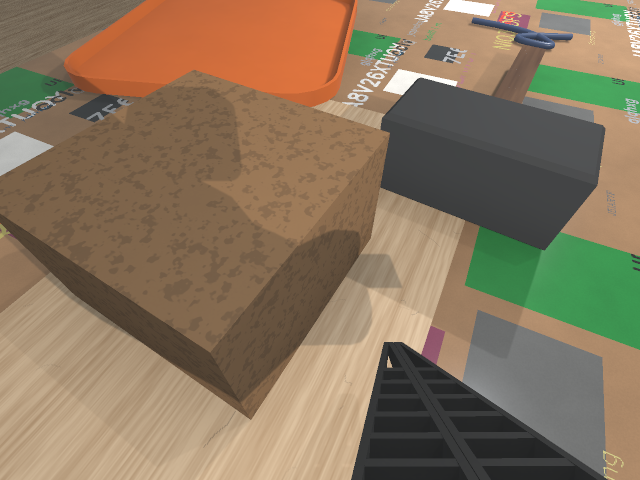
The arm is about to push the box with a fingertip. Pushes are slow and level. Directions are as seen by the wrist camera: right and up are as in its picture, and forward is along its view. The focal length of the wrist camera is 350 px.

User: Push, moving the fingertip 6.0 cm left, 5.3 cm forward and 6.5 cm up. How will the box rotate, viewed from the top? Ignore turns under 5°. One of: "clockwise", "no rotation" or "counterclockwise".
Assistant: counterclockwise
